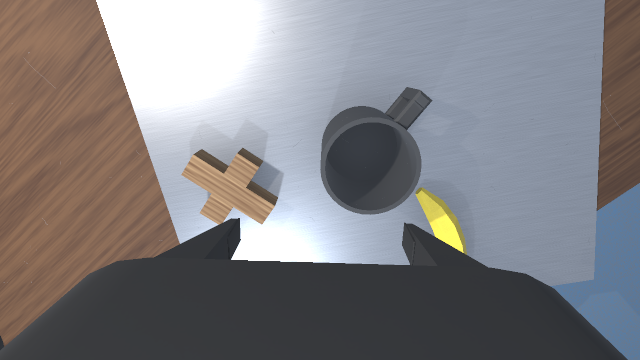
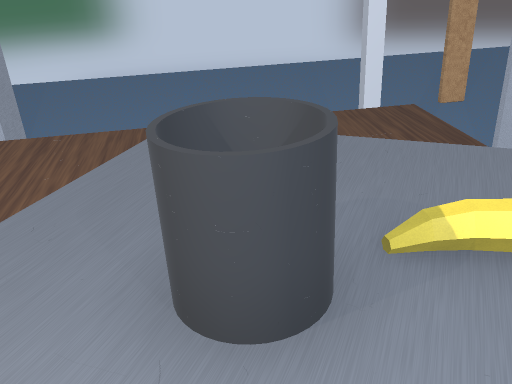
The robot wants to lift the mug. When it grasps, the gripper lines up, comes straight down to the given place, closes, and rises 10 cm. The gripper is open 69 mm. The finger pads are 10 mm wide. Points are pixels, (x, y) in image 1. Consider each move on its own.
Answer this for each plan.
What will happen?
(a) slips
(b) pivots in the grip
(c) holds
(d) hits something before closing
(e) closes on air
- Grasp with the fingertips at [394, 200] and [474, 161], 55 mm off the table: d
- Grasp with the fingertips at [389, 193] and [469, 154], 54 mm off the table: d
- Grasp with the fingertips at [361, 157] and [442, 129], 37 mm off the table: c
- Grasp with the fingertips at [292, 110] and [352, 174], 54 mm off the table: c
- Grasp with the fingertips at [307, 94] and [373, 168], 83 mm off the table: e
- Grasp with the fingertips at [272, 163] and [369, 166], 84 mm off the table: e
